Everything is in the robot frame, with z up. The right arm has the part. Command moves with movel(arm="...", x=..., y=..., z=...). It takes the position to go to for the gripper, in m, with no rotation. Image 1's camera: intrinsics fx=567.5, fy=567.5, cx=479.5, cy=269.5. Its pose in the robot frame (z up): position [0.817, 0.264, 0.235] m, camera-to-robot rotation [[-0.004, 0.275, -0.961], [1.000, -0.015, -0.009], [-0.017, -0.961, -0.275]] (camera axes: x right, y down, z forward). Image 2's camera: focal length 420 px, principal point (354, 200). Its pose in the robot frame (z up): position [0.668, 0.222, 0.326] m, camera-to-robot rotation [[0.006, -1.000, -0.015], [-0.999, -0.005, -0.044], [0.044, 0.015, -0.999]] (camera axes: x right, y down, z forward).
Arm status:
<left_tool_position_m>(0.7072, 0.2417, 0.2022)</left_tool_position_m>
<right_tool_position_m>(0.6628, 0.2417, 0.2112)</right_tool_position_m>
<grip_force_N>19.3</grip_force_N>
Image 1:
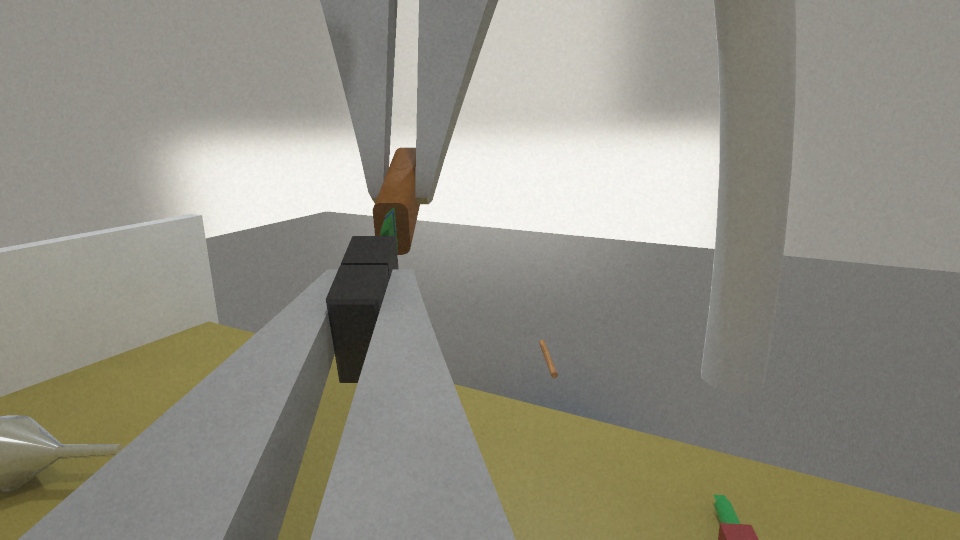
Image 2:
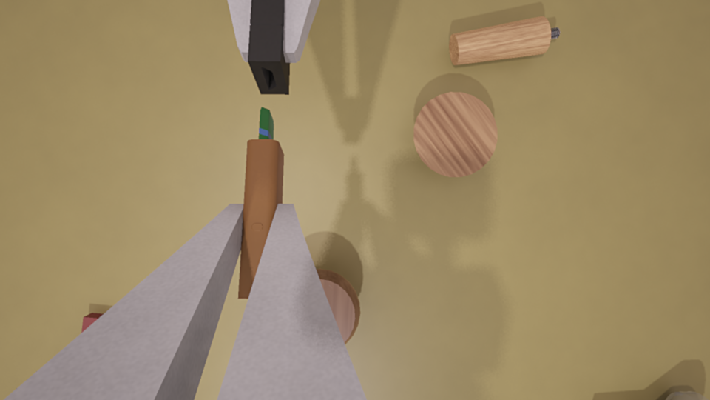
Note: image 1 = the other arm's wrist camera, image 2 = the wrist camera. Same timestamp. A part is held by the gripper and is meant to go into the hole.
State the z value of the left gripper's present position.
0.2022

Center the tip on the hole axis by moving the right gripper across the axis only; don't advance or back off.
movel(arm="right", x=0.6628, y=0.2417, z=0.2112)
